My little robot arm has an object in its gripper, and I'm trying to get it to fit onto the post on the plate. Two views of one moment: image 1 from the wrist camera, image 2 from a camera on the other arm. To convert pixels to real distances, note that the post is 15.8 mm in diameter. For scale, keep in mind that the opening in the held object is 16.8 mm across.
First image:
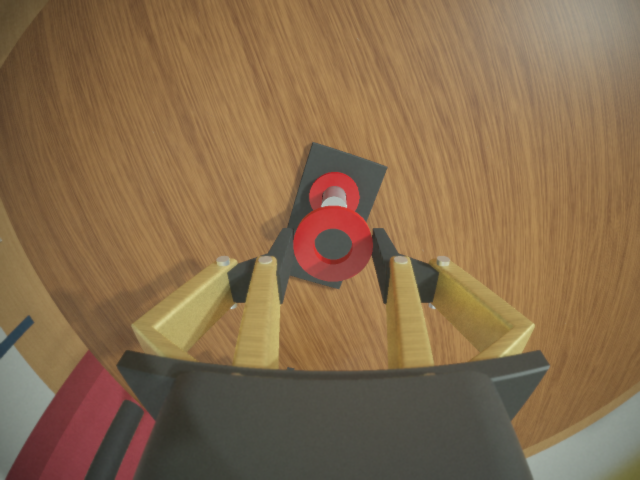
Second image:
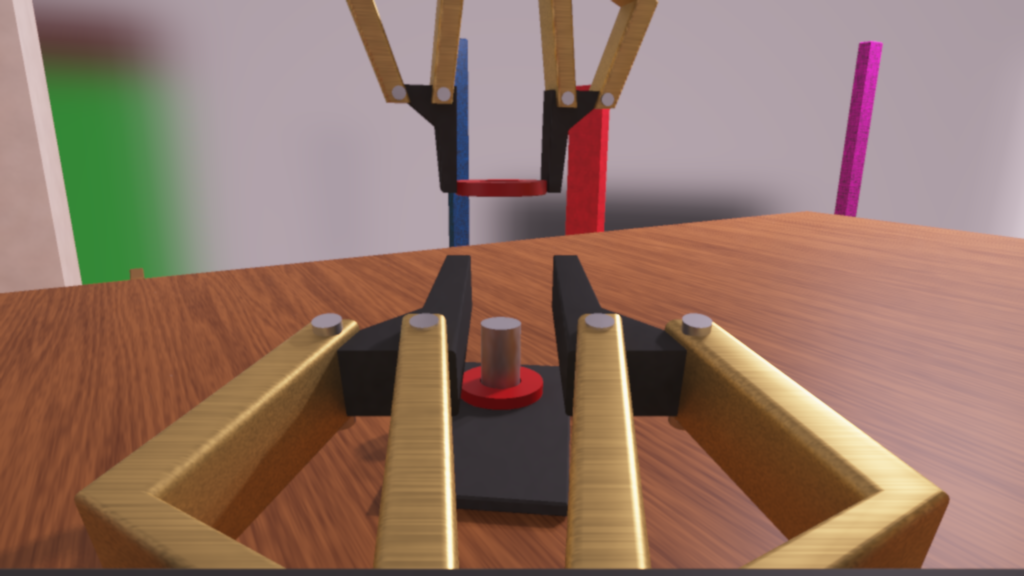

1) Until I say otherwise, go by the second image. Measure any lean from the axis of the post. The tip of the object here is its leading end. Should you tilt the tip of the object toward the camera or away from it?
away
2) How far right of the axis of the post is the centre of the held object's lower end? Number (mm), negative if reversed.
-0.3
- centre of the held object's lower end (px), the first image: (333, 242)
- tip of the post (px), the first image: (334, 209)
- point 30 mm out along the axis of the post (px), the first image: (333, 228)
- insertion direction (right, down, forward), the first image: [0.01, -0.43, 0.90]
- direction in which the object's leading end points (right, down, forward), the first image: [0.01, -0.39, 0.92]
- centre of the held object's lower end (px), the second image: (500, 194)
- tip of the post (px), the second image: (500, 323)
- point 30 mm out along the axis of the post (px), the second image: (501, 248)
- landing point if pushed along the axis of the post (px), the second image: (500, 321)
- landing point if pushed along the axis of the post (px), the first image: (334, 206)
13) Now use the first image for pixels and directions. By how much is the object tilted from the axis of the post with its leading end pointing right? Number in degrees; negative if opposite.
0.2
